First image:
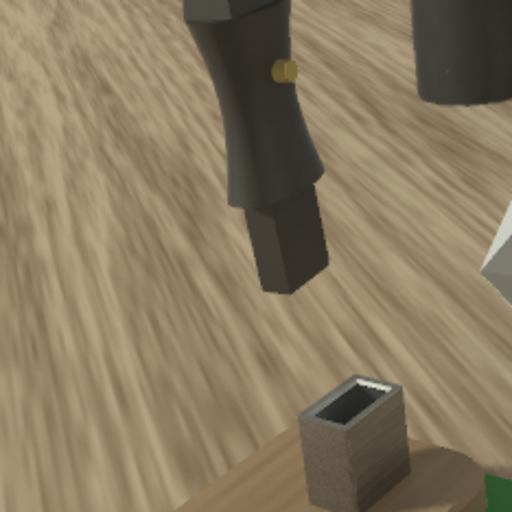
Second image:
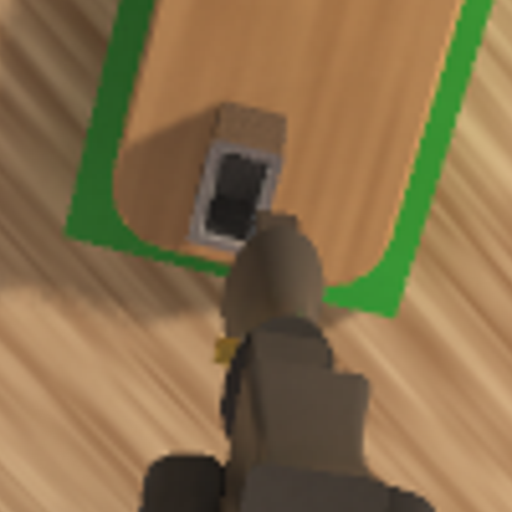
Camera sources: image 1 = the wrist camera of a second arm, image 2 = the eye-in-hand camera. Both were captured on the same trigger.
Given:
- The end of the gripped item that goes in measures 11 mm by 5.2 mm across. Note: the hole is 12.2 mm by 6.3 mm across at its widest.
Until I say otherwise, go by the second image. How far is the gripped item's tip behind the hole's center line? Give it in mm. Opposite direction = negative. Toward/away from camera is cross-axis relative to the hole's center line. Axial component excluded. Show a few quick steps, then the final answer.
The second image: leading end at (269, 250), hole at (235, 199)
The first image: leading end at (297, 278), hole at (350, 401)
Let g be the gap along the axis, d the offset away from the second image's camera, and s the offset to the right in the second image
s ≈ 5.2 mm
In the second image it looks 5.8 mm out along the axis: 0.38 g + 0.92 d - 0.02 s = 5.8
In the first image it looks 19.5 mm out along the axis: 0.88 g + 0.41 d + 0.25 s = 19.5
Solving: g = 21.9 mm, d = -2.6 mm
=> -2.6
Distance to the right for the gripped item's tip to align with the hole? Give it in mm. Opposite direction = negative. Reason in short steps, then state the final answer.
Leading end at (269, 250), hole at (235, 199)
Gap along the axis ≈ 22.0 mm
Pushed straight in, it lands at (275, 186)
Its miss has a component of 37.9 px to the right
Scale that way ≈ 7.29 px/mm
Offset = 37.9 / 7.29 = 5.2 mm
=> -5.2
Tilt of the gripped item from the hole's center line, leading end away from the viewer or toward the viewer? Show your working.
If it were straight, the gripped item would be seen about 24° from end-on
It's seen about 22° from end-on
Its back end leans 24 - 22 = 2° toward the viewer, so its leading end points away from the viewer
=> Away
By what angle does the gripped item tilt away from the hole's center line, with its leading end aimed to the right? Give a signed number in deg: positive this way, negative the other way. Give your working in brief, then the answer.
Leading end at (269, 250)
50 mm back along its center line: (281, 432)
If it were straight, that would be at (253, 449)
The difference has a component of 26.2 px to the right
At about 9.92 px/mm, that's 26.2 / 9.92 = 2.6 mm
Its back end leans asin(2.6 / 50) = 3° that way, so its leading end points to the left
=> -3
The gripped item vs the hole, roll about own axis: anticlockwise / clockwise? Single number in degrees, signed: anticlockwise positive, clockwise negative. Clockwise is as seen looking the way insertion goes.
+4
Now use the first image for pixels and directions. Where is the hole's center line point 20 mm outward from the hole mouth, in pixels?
(336, 287)
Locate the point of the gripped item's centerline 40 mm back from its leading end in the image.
(241, 17)
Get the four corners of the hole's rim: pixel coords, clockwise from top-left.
(311, 413), (357, 380), (388, 388), (343, 422)
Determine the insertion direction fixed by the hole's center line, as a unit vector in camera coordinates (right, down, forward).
[0.07, 0.90, 0.43]
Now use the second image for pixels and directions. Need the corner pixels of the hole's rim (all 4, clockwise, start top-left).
(223, 154), (268, 165), (246, 244), (202, 233)
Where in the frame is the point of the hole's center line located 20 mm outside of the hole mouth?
(227, 259)
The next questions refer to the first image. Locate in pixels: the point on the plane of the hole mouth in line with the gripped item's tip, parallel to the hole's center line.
(314, 404)
